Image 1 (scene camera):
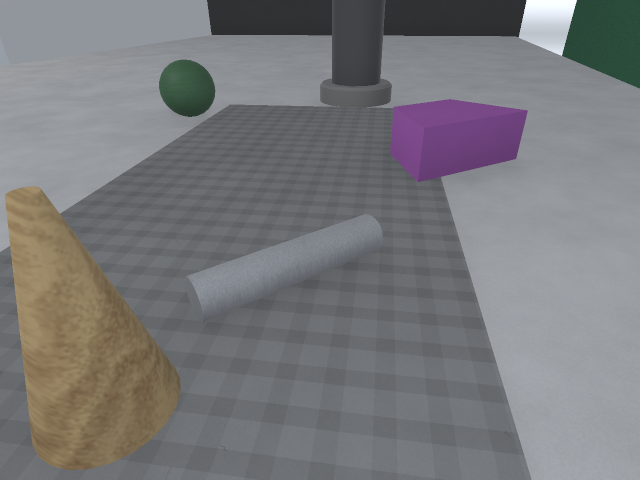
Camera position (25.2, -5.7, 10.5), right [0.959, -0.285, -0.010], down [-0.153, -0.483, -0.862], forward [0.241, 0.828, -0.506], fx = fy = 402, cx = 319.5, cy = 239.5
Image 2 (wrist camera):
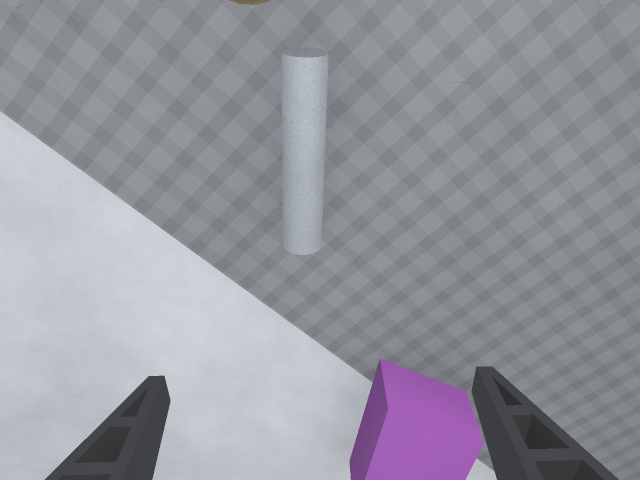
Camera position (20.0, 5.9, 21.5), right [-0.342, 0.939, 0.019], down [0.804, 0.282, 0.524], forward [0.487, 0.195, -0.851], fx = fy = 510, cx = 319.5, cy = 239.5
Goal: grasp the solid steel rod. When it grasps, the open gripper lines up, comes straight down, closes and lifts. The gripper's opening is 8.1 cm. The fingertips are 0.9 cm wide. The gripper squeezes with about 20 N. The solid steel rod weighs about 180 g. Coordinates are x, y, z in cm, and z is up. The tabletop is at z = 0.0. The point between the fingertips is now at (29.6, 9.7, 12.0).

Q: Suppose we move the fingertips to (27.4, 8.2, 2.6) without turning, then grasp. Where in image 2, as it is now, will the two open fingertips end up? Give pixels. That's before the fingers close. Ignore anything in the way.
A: (198, 158) and (403, 153)

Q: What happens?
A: The fingers miss it, and close on air.
